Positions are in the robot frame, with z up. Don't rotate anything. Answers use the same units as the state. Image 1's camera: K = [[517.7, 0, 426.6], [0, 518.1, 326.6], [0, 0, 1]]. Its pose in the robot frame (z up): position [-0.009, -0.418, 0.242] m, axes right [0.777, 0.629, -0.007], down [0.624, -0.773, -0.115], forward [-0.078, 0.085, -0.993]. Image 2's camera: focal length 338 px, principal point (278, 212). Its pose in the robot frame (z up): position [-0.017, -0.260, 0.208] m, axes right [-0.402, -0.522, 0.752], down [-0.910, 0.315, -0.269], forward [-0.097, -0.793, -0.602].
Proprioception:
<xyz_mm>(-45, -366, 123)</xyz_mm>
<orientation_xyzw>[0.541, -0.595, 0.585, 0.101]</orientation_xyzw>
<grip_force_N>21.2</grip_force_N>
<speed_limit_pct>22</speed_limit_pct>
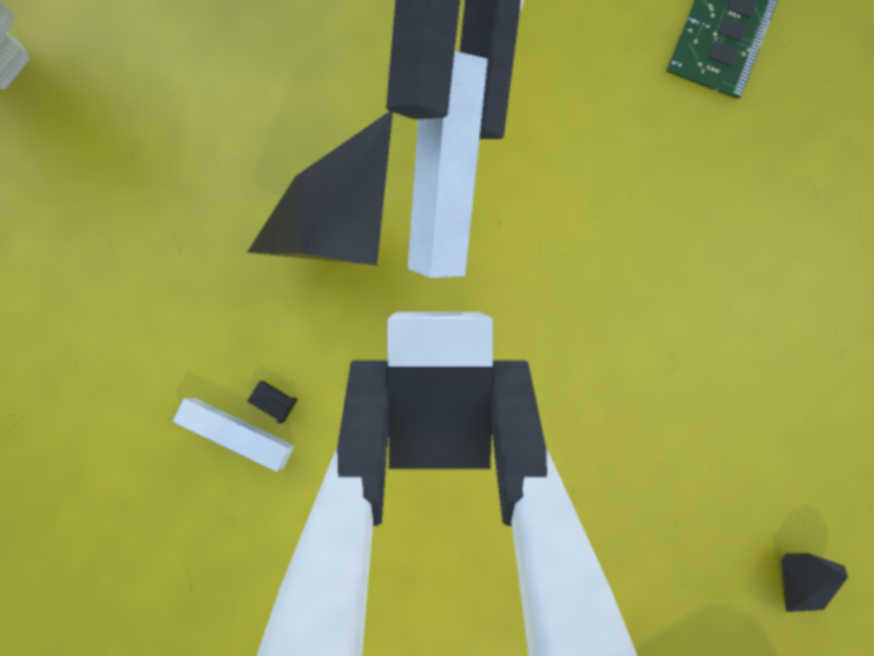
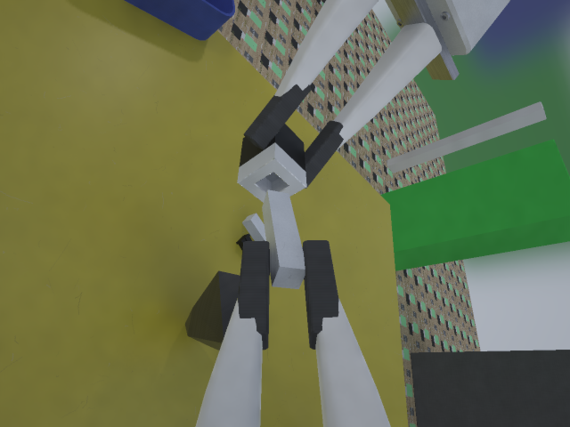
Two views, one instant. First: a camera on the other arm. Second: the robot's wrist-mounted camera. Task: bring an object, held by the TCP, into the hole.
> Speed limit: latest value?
22%

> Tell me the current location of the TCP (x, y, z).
(-45, -366, 123)

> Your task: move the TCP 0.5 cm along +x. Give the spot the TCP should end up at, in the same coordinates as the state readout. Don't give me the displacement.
(-40, -366, 123)

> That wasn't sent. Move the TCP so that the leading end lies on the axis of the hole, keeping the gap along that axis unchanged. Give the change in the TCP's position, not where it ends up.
(0, 1, -2)
